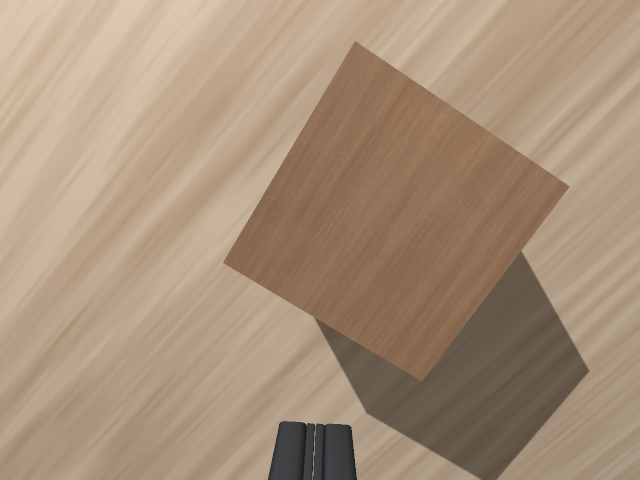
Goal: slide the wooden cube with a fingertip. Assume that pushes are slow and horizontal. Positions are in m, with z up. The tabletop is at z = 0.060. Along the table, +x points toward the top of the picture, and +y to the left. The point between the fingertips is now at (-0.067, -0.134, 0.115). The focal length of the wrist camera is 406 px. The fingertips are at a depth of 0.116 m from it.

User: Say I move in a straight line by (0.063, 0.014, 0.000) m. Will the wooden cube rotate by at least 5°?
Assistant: Yes

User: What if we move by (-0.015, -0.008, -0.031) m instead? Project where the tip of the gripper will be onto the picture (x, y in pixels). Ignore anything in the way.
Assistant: (340, 410)

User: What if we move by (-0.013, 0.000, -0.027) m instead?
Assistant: (317, 412)

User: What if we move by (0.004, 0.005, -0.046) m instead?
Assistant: (306, 345)

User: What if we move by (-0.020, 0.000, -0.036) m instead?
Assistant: (318, 415)

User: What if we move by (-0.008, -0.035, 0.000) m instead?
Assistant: (436, 456)
